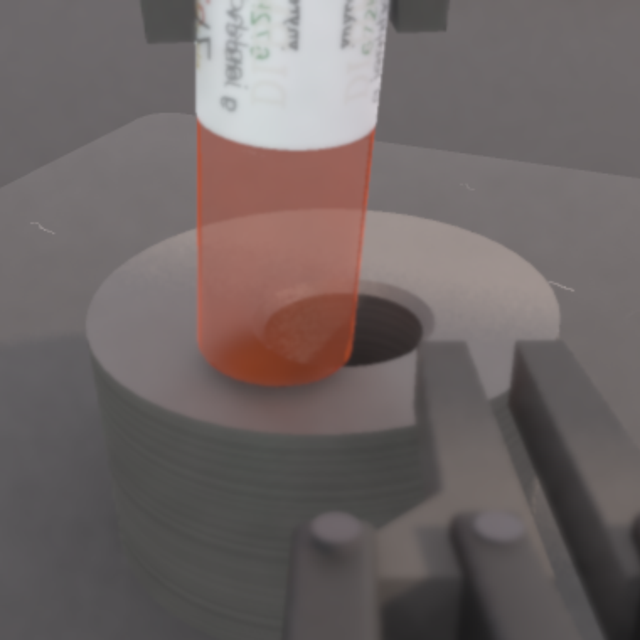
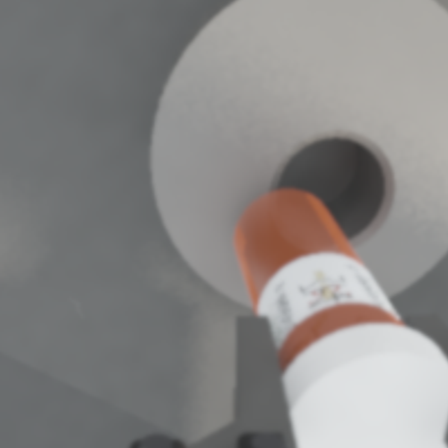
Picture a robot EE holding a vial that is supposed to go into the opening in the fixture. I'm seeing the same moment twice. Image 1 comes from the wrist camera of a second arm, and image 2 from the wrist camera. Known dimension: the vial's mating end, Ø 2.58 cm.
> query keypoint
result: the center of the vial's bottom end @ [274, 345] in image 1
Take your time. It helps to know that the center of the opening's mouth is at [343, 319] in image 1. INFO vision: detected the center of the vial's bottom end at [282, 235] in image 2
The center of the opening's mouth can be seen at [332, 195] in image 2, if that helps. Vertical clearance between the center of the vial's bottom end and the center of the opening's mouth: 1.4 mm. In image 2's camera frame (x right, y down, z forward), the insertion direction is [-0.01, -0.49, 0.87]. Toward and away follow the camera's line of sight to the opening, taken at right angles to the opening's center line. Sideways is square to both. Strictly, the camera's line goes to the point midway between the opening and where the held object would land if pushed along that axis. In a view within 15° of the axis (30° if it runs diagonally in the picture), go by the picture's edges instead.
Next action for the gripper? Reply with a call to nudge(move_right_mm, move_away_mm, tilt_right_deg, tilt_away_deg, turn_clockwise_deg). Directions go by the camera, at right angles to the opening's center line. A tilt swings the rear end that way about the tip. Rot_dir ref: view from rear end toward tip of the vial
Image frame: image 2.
nudge(15.9, -3.1, -2, -6, 0)
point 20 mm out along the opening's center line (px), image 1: [343, 214]
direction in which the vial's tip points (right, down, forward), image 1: [-0.05, 0.79, 0.61]
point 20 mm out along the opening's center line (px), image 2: [347, 219]
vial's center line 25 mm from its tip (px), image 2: [302, 277]
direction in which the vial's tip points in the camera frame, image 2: [-0.09, -0.54, 0.83]
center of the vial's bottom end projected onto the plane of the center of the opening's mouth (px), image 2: [281, 233]
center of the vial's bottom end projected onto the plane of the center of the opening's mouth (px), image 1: [275, 352]
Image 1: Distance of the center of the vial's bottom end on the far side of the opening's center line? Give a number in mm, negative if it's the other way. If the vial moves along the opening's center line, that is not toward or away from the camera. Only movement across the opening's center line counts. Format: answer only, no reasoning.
-10.9
